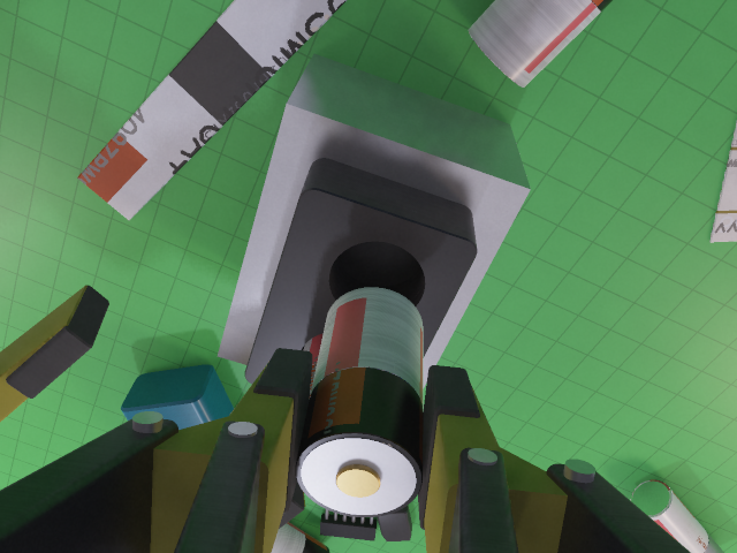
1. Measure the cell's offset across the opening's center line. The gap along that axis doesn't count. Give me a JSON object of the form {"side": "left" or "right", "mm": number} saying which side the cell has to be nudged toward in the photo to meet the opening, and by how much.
{"side": "left", "mm": 0.6}
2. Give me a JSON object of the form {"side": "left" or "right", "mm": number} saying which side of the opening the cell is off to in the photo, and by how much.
{"side": "right", "mm": 0.6}
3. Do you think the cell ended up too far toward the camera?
No
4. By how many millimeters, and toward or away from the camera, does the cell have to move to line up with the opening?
1.9 mm toward the camera.
